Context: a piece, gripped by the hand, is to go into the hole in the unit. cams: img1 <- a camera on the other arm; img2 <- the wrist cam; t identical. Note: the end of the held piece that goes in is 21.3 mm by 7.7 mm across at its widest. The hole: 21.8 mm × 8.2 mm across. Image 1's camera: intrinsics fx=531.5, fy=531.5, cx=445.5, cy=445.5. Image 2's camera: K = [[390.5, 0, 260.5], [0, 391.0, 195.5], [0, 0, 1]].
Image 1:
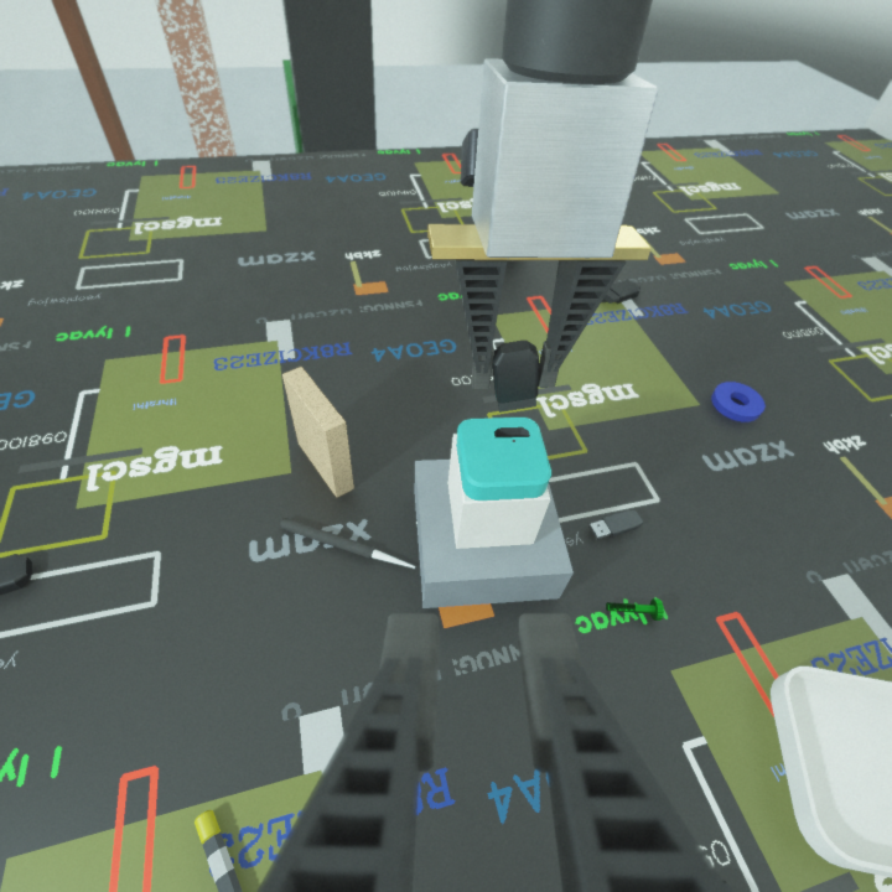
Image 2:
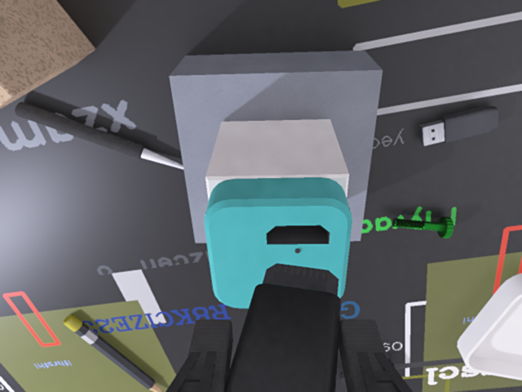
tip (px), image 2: [302, 275]
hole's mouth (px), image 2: [297, 235]
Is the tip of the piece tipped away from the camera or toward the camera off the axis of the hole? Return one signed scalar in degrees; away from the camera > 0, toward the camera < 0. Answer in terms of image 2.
-2
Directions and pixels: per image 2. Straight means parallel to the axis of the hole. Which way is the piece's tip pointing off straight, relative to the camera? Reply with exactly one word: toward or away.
toward
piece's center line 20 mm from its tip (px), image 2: [291, 332]
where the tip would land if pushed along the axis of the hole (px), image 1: [510, 429]
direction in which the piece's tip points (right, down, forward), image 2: [0.22, -0.57, 0.80]
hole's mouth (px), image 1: [511, 432]
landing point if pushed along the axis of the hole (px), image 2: [297, 229]
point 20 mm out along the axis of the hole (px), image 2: [301, 276]
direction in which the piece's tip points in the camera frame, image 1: [0.13, 0.58, 0.81]
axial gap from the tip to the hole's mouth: 22 mm
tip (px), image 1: [516, 404]
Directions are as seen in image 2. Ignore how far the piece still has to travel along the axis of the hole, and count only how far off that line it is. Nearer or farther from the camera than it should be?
nearer
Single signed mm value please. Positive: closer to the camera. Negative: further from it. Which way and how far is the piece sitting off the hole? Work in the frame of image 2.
2
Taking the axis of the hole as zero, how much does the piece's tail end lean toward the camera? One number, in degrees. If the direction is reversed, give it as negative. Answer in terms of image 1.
7
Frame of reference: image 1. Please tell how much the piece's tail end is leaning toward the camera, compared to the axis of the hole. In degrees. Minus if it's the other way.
7
